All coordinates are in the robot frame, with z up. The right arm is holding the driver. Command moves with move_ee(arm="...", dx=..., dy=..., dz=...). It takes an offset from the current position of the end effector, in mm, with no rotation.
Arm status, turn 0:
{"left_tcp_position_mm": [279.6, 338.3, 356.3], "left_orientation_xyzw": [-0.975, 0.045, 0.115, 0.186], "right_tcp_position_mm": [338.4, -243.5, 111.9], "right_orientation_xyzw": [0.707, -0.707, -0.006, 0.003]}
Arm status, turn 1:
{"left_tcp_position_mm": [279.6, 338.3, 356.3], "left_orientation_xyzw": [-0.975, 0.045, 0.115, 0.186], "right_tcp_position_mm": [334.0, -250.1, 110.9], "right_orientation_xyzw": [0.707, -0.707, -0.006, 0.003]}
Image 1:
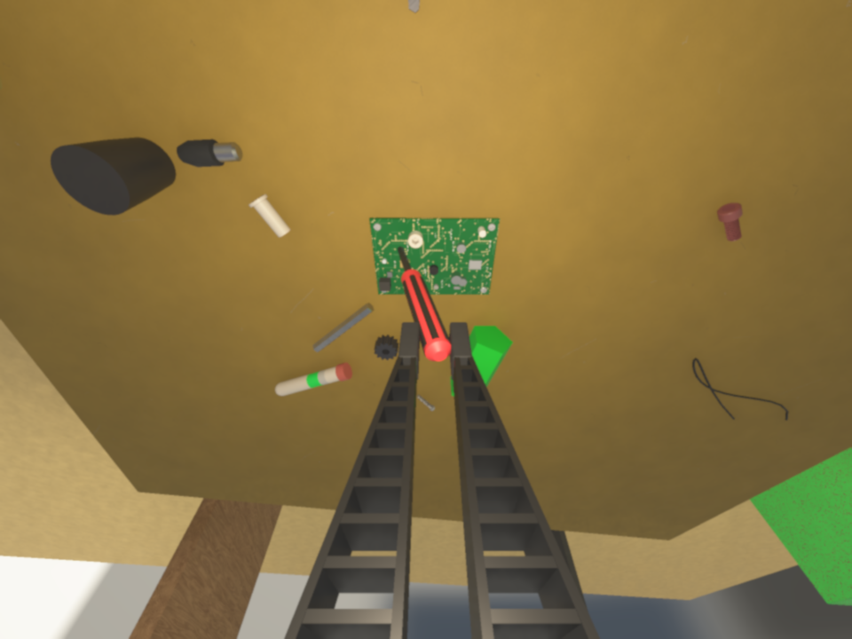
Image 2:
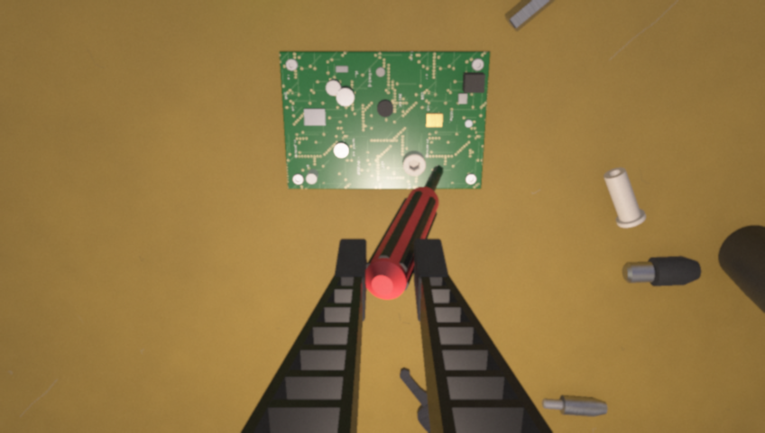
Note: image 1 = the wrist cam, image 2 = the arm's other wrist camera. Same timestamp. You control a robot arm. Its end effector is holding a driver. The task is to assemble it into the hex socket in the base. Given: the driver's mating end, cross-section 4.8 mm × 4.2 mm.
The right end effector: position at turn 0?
[338.4, -243.5, 111.9]

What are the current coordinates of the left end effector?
[279.6, 338.3, 356.3]

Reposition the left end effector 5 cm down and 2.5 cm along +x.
move_ee(arm="left", dx=25.0, dy=0.0, dz=-50.0)

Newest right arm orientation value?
[0.707, -0.707, -0.006, 0.003]
